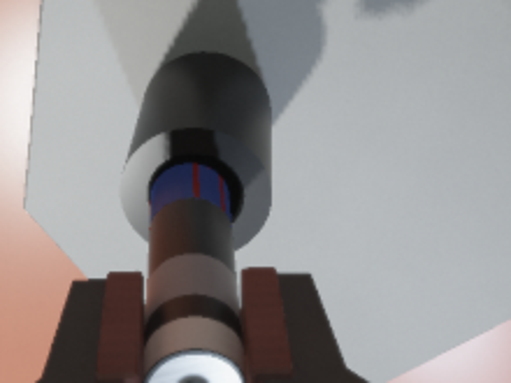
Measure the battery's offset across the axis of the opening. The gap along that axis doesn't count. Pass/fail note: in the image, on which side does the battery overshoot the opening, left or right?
Left
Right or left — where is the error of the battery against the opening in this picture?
Left
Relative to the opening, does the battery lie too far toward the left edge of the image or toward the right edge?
It lies too far toward the left edge.
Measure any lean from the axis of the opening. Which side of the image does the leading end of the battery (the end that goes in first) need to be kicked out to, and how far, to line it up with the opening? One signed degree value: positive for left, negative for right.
-5°
